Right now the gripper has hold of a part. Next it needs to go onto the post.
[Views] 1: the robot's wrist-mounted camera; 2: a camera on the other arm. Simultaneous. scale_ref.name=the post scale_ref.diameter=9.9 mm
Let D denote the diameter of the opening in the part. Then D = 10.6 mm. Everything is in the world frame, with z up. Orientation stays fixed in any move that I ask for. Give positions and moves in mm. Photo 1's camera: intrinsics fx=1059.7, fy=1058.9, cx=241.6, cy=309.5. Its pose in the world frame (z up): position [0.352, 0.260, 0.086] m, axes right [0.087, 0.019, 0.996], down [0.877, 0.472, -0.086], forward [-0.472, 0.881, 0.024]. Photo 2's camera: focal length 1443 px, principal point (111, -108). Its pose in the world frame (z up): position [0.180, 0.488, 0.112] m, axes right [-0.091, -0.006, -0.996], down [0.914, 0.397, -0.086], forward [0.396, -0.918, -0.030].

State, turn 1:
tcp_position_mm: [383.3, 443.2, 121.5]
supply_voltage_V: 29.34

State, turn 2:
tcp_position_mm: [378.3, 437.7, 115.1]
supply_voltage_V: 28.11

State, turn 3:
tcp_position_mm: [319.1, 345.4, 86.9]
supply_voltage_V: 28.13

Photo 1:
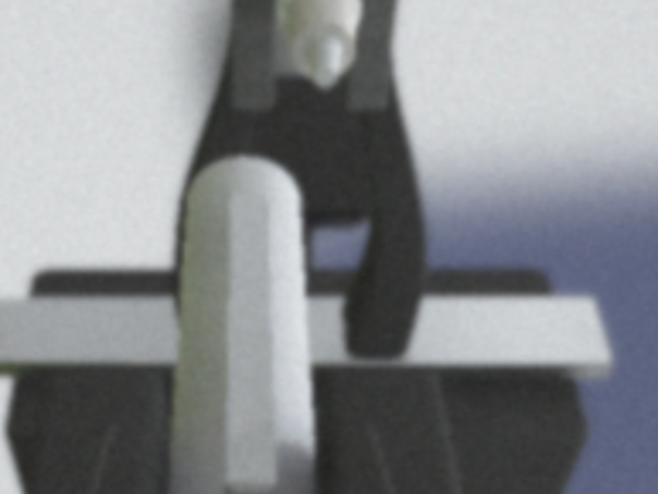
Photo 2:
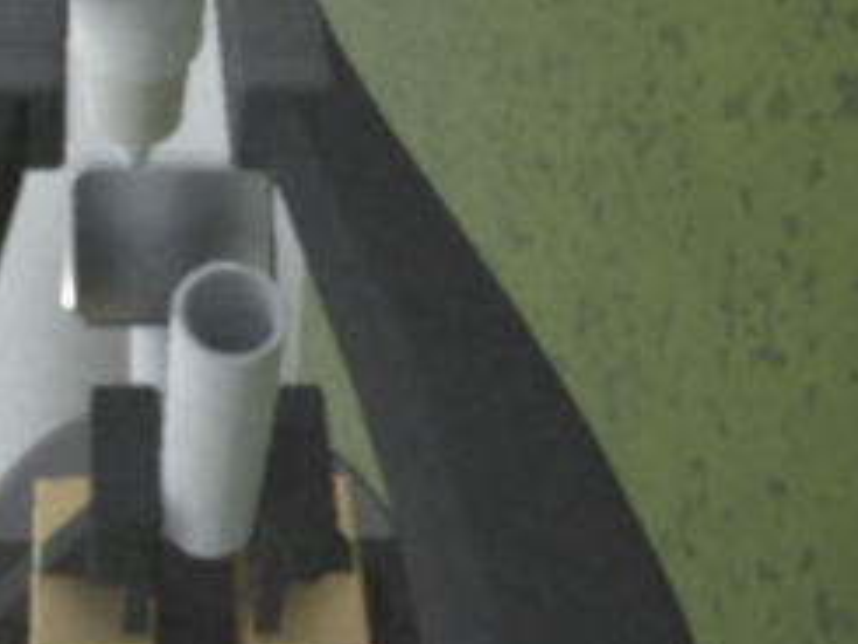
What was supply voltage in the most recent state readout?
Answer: 28.13 V
